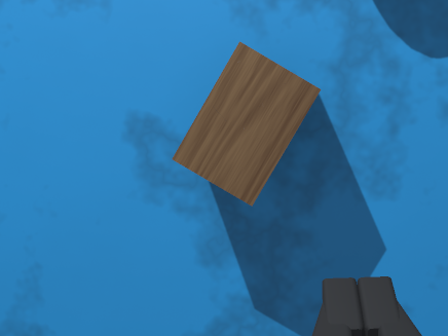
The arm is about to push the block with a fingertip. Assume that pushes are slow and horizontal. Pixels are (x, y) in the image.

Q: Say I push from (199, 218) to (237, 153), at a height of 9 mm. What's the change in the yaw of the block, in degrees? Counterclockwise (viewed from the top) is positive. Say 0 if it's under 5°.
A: 0
